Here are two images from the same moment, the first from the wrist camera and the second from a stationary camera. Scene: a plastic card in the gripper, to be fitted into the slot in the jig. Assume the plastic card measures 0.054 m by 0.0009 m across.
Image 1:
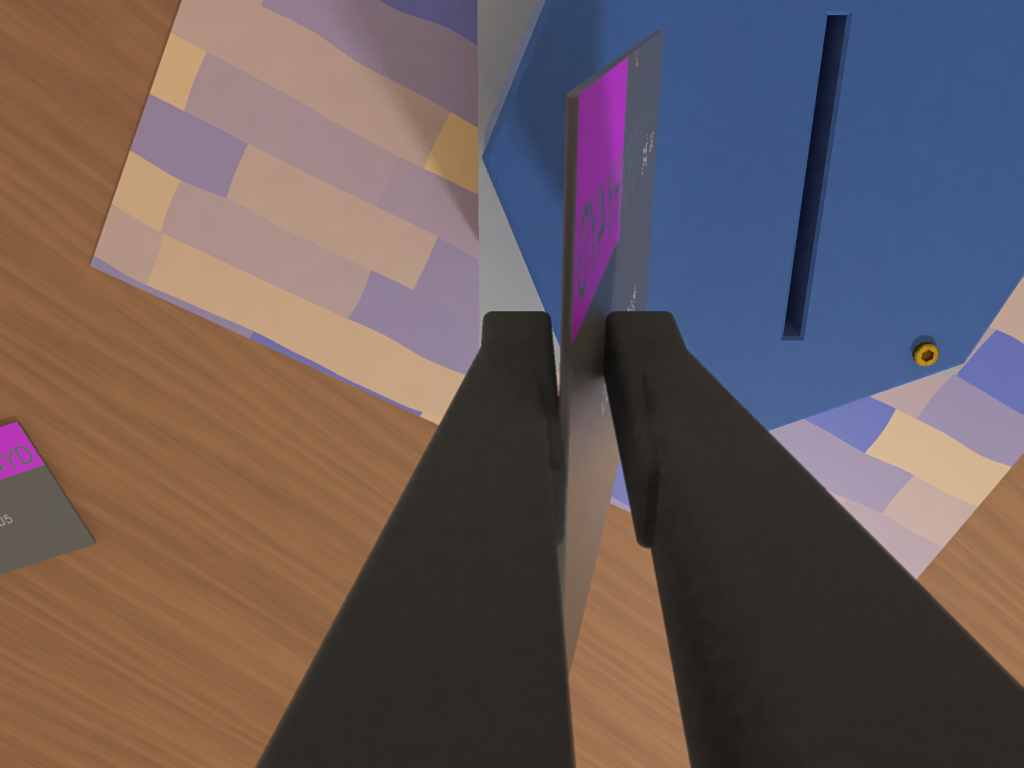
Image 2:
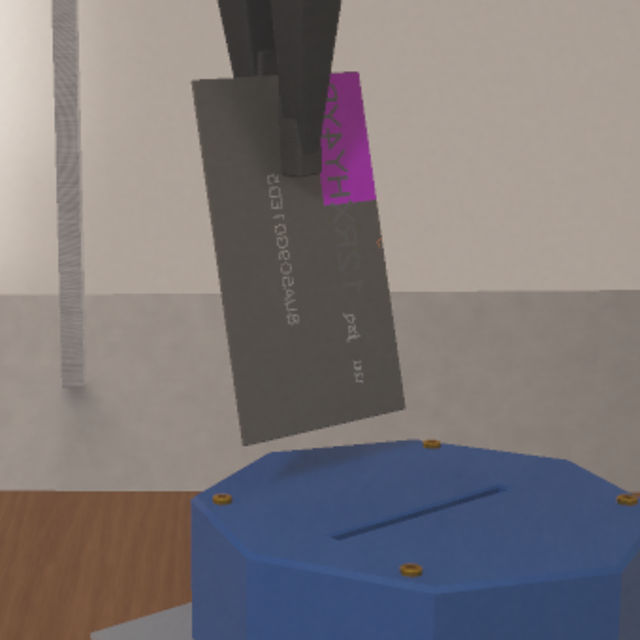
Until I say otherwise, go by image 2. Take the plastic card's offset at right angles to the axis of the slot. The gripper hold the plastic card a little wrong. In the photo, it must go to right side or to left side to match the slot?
Right side
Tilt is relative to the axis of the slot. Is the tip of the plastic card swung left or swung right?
It's swung right.
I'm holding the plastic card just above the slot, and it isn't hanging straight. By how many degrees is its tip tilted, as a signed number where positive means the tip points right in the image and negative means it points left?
9°
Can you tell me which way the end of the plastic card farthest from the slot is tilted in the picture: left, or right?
Left
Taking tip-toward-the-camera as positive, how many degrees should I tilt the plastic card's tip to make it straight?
-9 degrees
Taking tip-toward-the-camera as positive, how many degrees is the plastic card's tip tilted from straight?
9 degrees
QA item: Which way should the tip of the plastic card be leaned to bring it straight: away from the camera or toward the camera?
The tip should be leaned 9° away from the camera.
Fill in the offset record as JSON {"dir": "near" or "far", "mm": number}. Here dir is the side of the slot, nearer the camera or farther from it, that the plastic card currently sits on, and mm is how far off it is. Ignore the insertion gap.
{"dir": "far", "mm": 20.9}
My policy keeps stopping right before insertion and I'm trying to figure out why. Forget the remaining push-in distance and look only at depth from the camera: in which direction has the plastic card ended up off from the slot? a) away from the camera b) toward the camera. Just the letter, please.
a
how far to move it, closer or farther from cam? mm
closer, 20.9 mm
